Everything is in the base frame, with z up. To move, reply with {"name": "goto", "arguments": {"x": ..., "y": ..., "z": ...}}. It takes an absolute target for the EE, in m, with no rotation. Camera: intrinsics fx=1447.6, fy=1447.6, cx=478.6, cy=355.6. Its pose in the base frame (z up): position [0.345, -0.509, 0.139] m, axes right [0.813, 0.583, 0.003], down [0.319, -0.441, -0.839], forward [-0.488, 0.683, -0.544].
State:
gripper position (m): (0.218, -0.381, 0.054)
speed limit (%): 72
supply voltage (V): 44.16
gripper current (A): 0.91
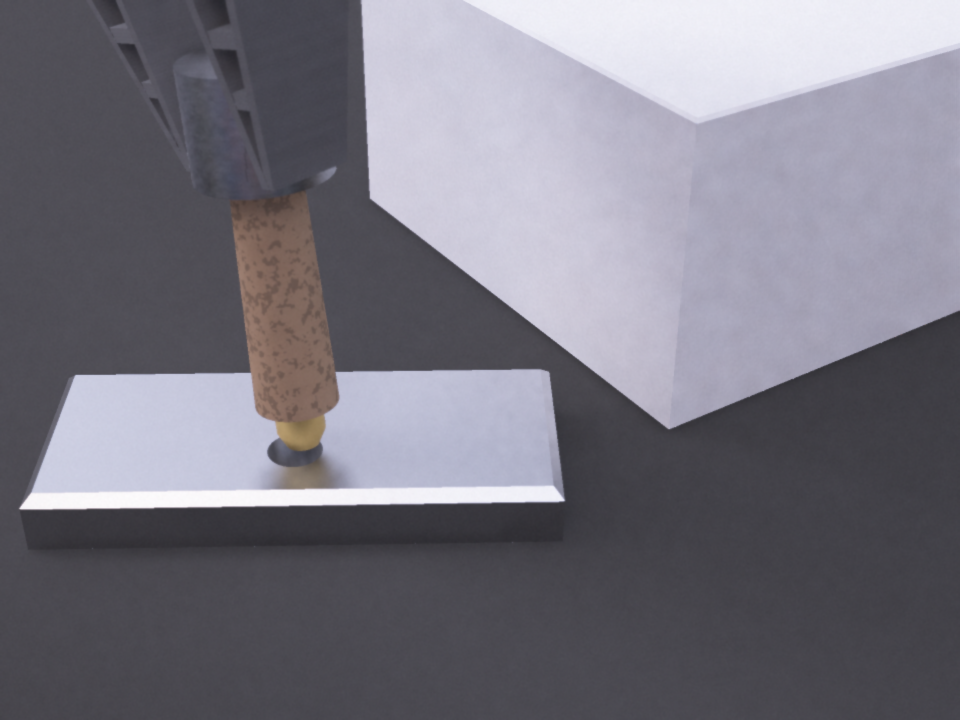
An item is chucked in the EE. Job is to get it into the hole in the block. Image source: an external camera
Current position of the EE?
(0.218, -0.381, 0.054)
